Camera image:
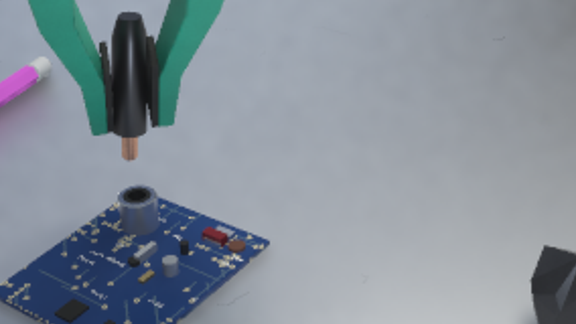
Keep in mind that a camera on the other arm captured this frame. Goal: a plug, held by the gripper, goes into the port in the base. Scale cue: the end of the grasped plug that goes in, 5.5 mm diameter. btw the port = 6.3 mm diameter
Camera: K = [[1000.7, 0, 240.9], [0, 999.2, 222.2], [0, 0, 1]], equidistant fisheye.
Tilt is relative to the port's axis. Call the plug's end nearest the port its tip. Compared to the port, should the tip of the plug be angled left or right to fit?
Right.
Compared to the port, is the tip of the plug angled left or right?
Left.
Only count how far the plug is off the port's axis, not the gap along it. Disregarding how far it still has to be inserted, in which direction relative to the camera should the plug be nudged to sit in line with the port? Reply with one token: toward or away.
toward
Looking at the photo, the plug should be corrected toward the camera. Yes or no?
Yes
